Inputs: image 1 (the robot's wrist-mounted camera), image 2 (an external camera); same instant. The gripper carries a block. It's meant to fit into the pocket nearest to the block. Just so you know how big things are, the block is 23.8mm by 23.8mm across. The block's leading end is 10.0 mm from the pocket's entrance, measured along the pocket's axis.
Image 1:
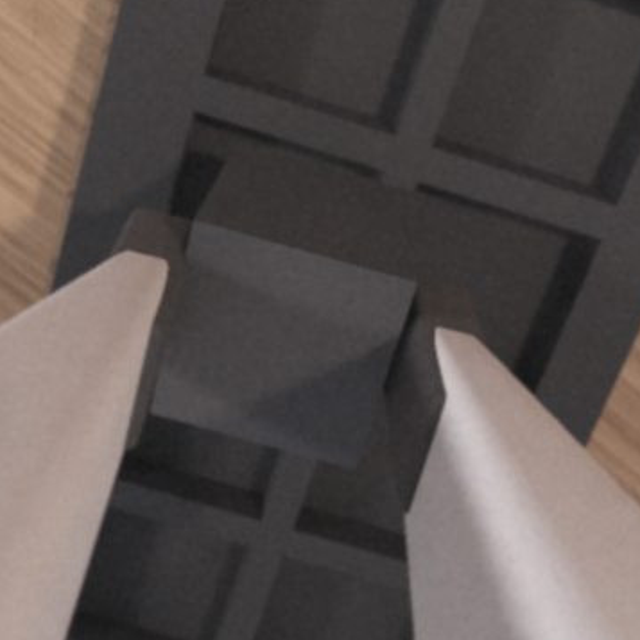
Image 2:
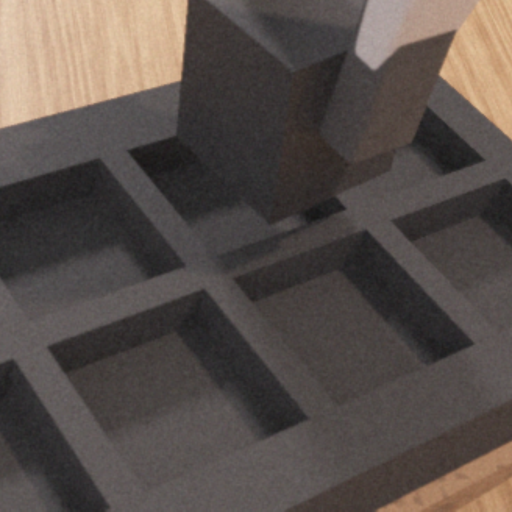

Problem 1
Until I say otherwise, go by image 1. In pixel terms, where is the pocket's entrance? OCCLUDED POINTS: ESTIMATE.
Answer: [261, 230]
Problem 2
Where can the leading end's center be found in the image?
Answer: [307, 252]
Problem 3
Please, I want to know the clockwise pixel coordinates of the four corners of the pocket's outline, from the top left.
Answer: [193, 110], [383, 170], [323, 342], [144, 288]
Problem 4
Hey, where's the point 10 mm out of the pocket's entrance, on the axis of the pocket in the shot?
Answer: [255, 254]
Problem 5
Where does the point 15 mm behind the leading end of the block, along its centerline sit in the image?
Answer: [293, 301]
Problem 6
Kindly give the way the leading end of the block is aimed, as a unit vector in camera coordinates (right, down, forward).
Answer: [0.11, -0.43, 0.90]
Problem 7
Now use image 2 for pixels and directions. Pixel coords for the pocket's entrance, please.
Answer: [236, 179]
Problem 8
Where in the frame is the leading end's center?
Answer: [282, 153]
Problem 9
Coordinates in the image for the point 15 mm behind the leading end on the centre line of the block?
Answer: [294, 76]
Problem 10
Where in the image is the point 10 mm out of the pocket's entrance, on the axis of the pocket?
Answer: [248, 132]
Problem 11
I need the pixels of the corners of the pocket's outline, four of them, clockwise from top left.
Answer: [125, 150], [256, 112], [347, 209], [213, 256]
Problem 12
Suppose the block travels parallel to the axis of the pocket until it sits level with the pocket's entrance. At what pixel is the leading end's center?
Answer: [270, 200]
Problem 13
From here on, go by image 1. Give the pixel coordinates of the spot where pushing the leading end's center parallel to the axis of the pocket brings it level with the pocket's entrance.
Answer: [310, 228]
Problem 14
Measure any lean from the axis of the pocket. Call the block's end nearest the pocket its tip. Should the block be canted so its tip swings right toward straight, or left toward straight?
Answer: Left
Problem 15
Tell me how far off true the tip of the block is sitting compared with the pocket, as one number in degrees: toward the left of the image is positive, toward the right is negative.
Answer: -3.7°
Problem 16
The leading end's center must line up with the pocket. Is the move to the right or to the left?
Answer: left
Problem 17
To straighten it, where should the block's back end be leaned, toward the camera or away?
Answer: It should be leaned toward the camera.
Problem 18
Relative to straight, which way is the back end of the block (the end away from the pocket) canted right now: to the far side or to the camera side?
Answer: Far side
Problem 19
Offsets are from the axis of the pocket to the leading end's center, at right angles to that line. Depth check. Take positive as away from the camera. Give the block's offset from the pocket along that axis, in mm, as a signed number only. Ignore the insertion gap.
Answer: -1.5
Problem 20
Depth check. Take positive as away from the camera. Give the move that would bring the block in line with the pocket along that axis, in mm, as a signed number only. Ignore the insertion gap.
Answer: +1.5
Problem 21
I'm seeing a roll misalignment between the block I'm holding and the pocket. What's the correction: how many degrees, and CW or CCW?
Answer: 2.8° CW
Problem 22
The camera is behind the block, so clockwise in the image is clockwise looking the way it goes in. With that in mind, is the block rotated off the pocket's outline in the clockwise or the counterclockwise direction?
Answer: It's rotated off in the counterclockwise direction.
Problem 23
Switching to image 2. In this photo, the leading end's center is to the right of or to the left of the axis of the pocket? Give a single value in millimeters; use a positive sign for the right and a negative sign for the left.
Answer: +6.1
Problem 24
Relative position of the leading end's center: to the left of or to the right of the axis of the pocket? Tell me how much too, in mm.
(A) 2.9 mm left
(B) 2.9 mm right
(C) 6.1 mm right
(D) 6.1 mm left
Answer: C
